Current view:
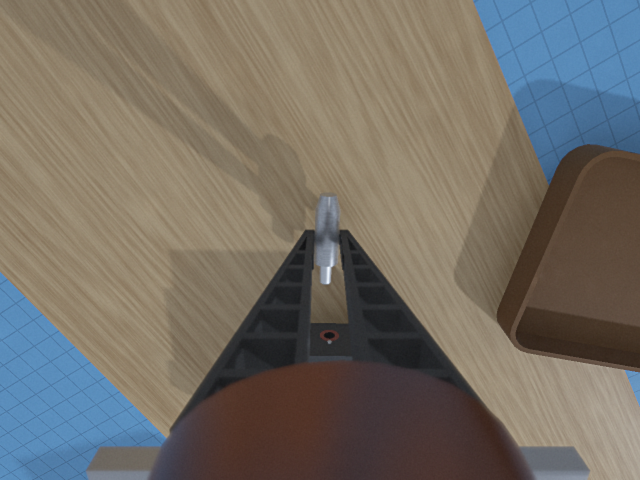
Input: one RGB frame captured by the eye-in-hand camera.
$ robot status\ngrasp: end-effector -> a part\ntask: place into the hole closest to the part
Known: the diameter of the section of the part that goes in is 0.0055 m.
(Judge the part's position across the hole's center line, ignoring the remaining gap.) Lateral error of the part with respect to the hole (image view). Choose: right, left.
Left
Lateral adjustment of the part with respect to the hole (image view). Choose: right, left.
Right
